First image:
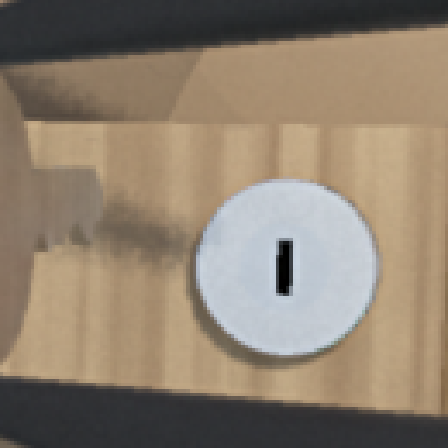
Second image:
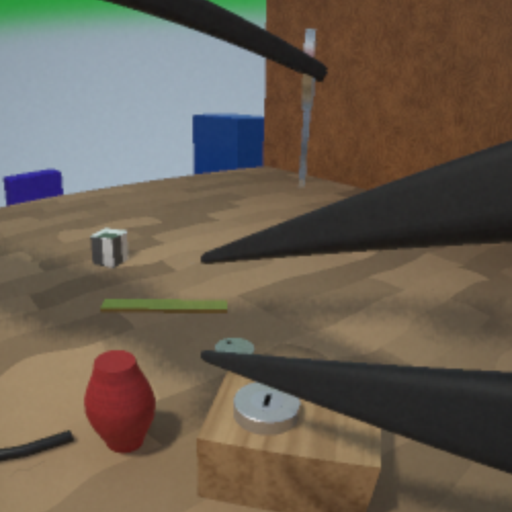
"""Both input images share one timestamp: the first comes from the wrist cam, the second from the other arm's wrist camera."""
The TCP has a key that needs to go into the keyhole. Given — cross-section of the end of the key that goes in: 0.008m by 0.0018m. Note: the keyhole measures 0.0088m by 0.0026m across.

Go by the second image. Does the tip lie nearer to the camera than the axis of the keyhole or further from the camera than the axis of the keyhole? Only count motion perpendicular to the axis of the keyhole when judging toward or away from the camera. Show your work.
Tip at [301, 187], keyhole at [267, 400]
Gap along the axis ≈ 90.0 mm
Pushed straight in, it lands at [281, 415]
Its miss has a component of 14.3 px nearer to the camera
Scale that way ≈ 1.51 px/mm
Offset = 14.3 / 1.51 = 9.5 mm
=> Nearer
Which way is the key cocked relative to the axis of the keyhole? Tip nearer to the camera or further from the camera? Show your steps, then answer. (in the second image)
If it were straight, the key would be seen about 79° from end-on
It's seen about 81° from end-on
Its tail end leans 81 - 79 = 2° further from the camera, so its tip points nearer to the camera
=> Nearer
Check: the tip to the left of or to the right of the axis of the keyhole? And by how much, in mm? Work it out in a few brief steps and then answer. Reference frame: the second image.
Tip at [301, 187], keyhole at [267, 400]
Gap along the axis ≈ 90.0 mm
Pushed straight in, it lands at [281, 415]
Its miss has a component of 15.5 px to the right
Scale that way ≈ 2.46 px/mm
Offset = 15.5 / 2.46 = 6.3 mm
=> 6.3 mm right
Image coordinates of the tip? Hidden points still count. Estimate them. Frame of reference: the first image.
[95, 204]
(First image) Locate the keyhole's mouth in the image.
[284, 267]
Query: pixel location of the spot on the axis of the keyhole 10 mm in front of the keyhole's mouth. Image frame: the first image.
[274, 269]
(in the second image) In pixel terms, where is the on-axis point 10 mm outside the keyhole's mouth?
[269, 380]
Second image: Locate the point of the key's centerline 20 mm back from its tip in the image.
[306, 123]
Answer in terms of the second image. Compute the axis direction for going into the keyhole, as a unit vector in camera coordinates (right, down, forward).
[0.00, 0.90, 0.44]
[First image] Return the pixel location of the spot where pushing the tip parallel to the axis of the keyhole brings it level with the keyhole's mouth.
[239, 209]
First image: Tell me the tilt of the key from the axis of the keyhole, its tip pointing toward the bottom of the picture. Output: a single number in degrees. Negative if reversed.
-3
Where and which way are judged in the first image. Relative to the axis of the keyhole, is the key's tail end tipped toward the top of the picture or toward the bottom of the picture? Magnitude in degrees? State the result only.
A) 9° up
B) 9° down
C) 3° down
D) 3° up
C
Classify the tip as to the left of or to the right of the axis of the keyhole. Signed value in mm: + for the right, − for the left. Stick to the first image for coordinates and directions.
-6.9
